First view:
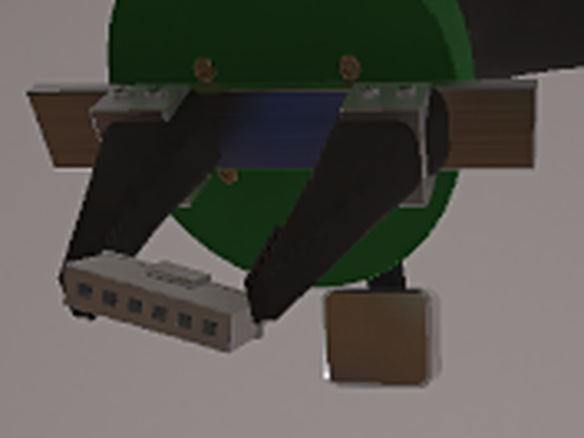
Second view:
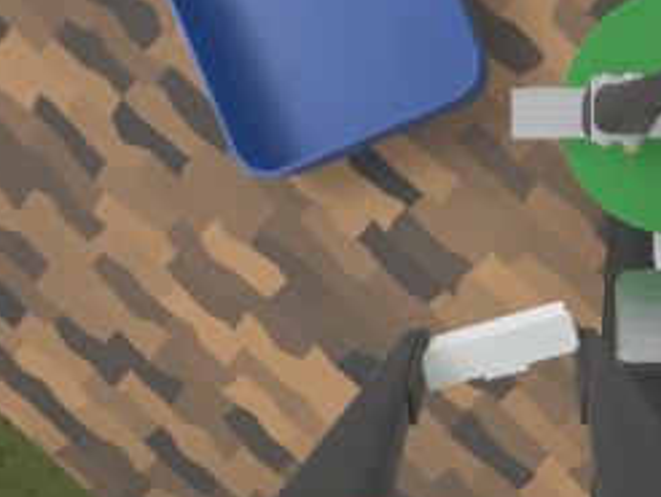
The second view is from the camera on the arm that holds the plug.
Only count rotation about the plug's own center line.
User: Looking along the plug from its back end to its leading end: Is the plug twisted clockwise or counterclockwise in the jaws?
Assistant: Counterclockwise
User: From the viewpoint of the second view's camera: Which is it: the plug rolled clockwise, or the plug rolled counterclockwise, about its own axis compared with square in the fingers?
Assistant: Counterclockwise
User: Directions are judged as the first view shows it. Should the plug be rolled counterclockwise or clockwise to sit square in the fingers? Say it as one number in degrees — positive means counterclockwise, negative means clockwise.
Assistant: 15.2
